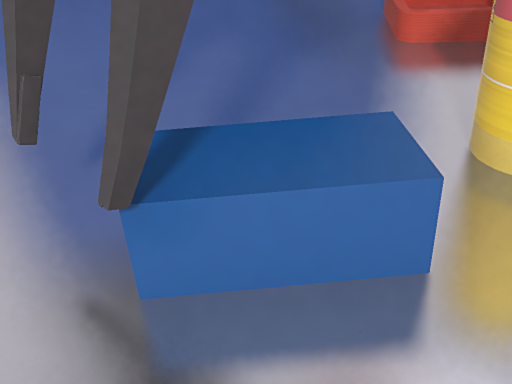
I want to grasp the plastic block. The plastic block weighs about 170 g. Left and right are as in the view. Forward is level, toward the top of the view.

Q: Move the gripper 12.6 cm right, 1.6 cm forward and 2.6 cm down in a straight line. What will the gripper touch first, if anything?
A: The plastic block
